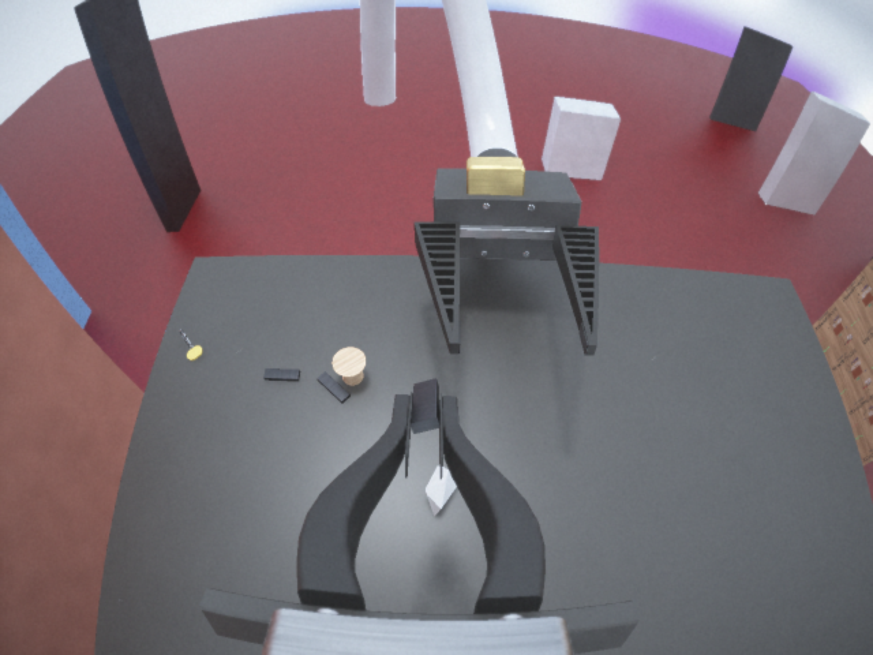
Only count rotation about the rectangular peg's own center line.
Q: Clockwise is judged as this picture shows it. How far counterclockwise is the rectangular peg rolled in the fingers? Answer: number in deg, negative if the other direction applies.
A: 18
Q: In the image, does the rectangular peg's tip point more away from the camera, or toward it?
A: away
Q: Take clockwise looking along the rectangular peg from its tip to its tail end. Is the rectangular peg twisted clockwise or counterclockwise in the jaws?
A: clockwise
